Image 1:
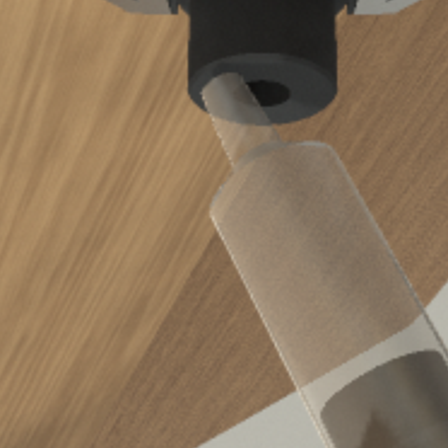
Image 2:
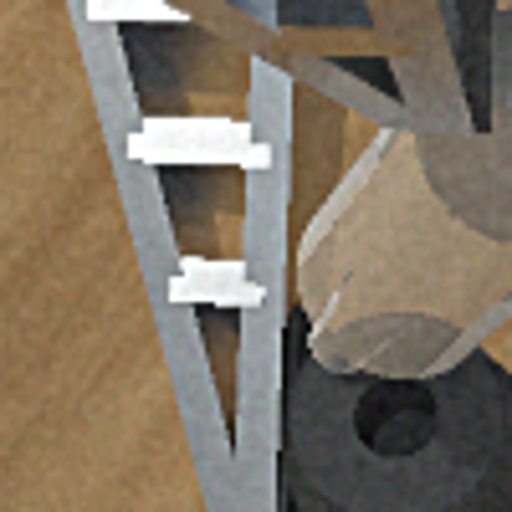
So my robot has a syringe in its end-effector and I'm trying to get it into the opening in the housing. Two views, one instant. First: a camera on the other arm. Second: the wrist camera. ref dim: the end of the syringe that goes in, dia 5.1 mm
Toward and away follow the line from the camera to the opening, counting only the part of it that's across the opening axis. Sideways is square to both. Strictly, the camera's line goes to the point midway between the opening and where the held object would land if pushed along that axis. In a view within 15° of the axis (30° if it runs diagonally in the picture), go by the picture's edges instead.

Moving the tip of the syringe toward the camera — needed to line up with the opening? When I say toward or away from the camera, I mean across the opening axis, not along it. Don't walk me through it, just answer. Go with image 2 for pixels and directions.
yes
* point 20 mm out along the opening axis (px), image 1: x=262, y=294
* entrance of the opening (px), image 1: x=262, y=93
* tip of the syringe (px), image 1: x=221, y=87
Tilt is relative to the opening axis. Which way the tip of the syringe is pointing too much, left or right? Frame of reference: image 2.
It points too much to the left.
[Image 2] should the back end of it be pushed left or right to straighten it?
left
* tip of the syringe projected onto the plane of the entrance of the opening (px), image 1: x=222, y=72
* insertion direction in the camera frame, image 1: [0.00, -0.92, 0.39]
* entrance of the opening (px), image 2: x=396, y=417
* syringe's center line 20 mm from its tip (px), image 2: x=442, y=229
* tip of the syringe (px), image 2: x=340, y=343
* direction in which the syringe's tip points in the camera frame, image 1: [-0.42, -0.80, 0.44]
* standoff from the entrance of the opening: 1.5 mm
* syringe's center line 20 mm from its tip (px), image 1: x=316, y=265
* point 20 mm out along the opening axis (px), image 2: x=350, y=326
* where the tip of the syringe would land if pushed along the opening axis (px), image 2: x=344, y=350
